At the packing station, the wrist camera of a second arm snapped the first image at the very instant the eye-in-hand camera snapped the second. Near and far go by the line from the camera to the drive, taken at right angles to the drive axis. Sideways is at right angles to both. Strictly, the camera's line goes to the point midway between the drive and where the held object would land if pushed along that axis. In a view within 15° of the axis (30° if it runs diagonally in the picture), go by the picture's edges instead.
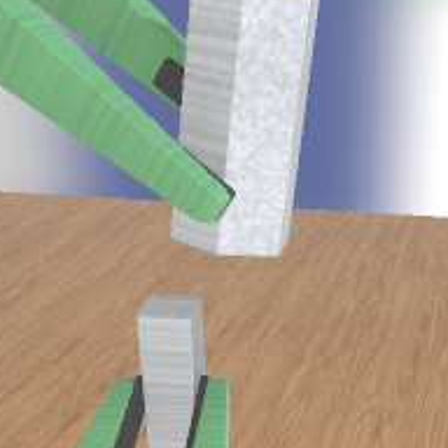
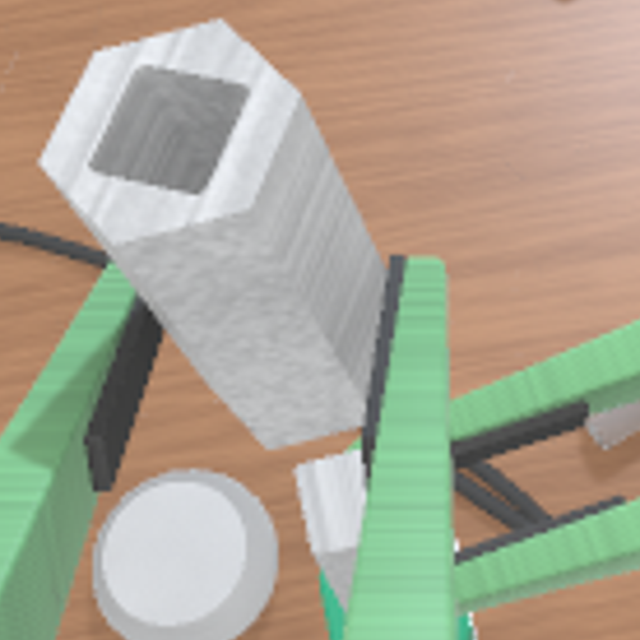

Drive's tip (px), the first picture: (169, 306)
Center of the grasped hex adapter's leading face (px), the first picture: (230, 240)
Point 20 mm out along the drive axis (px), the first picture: (161, 194)
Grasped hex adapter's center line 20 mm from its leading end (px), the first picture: (243, 118)
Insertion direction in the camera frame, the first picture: [-0.01, 0.90, 0.44]
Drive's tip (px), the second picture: (350, 498)
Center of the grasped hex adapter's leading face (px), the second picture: (309, 353)
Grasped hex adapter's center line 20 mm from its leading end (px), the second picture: (248, 255)
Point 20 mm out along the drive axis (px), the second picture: (324, 439)
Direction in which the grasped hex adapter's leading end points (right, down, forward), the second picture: [0.13, 0.48, 0.87]
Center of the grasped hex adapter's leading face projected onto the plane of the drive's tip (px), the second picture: (325, 395)
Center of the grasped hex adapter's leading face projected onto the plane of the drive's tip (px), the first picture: (233, 308)
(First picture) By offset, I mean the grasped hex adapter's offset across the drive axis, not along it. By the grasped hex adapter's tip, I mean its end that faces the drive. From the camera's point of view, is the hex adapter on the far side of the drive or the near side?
The near side
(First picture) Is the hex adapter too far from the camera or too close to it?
Too close to the camera, by 2.4 mm.
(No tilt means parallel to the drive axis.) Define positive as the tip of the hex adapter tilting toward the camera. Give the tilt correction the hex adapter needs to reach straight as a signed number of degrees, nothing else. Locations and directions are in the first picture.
-4
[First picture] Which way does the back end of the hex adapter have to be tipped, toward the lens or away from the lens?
Toward the lens
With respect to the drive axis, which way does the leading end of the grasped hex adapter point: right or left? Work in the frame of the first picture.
Left
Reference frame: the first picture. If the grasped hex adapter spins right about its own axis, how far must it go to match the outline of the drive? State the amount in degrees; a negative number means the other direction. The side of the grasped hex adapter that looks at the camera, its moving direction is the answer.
32
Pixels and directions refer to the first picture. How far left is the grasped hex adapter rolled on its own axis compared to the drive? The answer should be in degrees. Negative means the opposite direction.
32
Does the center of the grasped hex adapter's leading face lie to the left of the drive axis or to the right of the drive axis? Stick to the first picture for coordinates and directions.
Right
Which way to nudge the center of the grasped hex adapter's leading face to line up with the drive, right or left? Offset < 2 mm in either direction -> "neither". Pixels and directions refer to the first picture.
Left
